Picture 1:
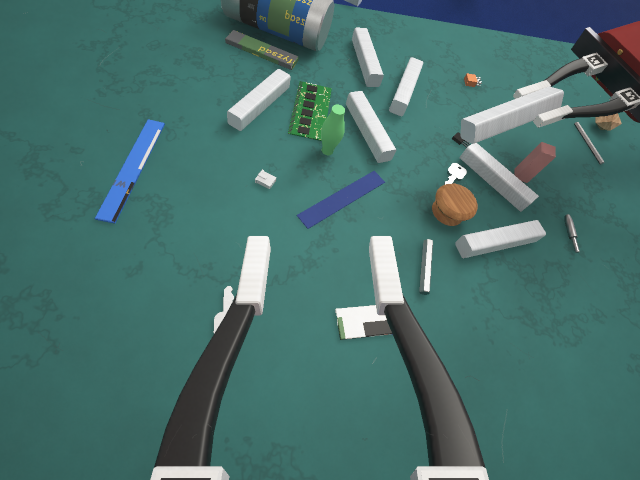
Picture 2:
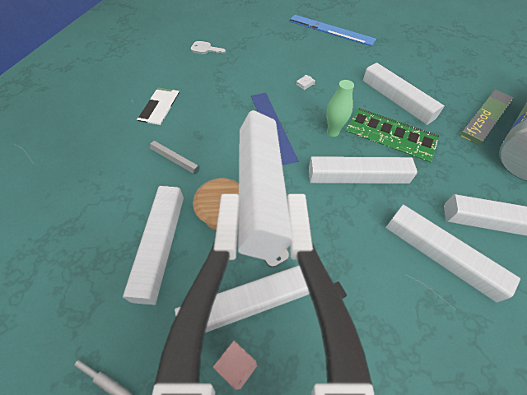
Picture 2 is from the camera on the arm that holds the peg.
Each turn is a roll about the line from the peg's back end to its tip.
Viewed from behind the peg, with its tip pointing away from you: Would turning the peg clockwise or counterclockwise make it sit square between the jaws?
Counterclockwise
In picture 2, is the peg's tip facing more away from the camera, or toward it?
Away
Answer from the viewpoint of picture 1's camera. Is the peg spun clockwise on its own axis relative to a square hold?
No
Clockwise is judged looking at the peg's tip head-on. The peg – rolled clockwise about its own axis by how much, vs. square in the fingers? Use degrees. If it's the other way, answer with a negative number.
-28
